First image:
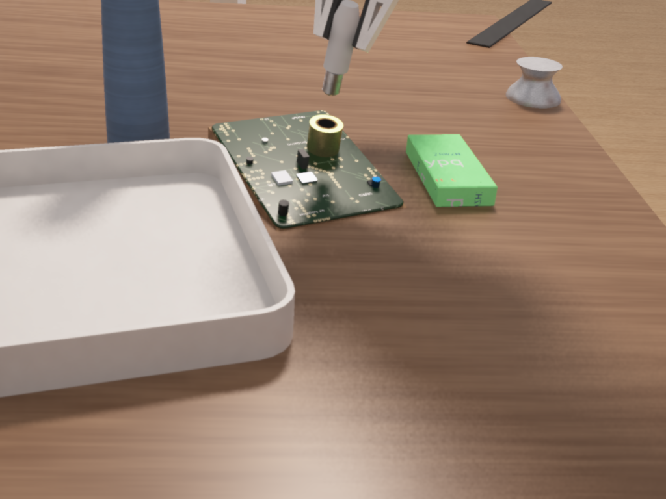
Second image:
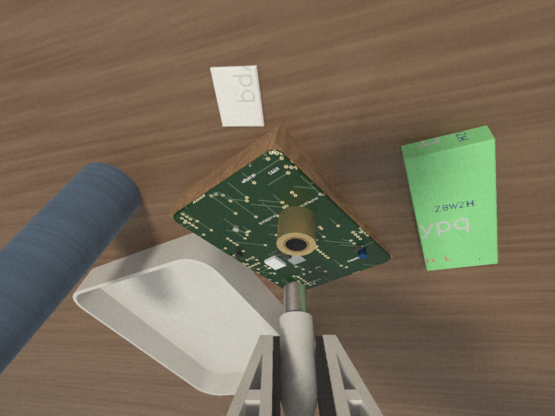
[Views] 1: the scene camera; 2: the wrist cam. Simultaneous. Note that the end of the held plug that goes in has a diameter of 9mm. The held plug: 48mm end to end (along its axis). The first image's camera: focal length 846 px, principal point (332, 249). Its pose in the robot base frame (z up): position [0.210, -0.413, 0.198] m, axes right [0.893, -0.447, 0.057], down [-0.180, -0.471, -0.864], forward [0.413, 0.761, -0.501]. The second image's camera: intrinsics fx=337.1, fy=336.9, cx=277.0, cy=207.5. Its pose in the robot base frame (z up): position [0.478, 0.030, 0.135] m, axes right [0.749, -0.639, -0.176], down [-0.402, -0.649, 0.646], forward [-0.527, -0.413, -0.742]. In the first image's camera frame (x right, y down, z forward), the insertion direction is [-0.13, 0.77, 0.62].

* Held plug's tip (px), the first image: (330, 92)
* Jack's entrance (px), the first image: (326, 123)
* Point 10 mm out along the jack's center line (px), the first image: (328, 106)
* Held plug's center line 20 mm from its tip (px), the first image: (338, 57)
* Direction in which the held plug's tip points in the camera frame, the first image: [-0.20, 0.76, 0.62]
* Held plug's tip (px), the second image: (294, 285)
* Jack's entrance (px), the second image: (296, 244)
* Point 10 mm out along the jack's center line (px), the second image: (295, 264)
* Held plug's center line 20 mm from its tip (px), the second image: (296, 334)
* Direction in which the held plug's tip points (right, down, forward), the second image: [0.00, -0.74, 0.67]
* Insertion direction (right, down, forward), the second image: [0.07, -0.74, 0.66]
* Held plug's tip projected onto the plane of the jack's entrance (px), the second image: (296, 247)
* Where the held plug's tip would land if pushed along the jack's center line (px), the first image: (325, 125)
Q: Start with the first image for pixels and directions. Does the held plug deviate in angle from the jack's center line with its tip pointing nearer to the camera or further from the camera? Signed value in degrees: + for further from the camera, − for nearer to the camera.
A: 0
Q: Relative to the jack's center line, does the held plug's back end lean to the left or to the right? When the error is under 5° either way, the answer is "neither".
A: neither
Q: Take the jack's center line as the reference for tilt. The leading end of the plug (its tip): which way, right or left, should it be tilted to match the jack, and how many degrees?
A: Right, 4°
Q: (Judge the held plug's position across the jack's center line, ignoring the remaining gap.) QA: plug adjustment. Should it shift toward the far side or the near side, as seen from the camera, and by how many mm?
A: Far side, 1.7 mm
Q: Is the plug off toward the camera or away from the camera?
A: toward the camera
